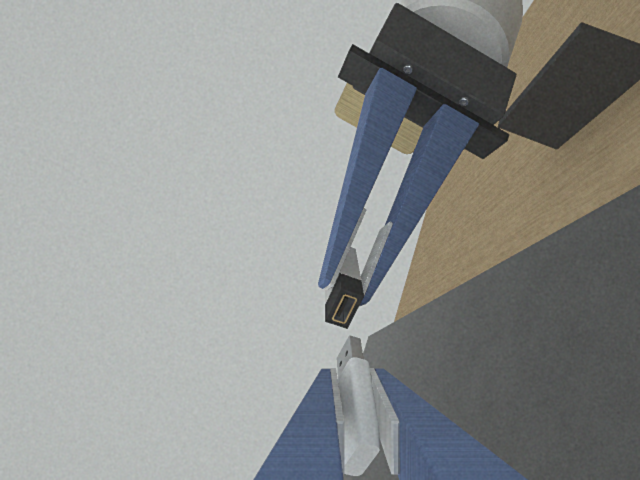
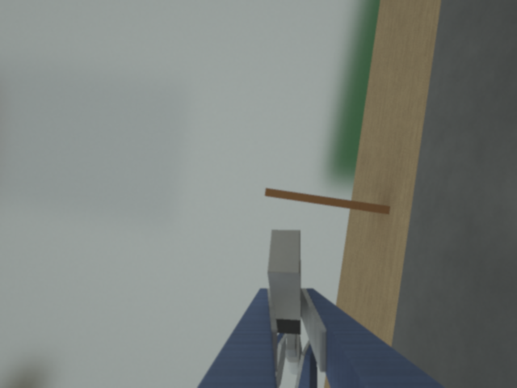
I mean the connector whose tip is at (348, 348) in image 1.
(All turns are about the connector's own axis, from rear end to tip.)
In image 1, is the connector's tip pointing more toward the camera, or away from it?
away
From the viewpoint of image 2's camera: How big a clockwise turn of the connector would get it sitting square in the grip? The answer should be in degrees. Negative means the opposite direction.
20.9
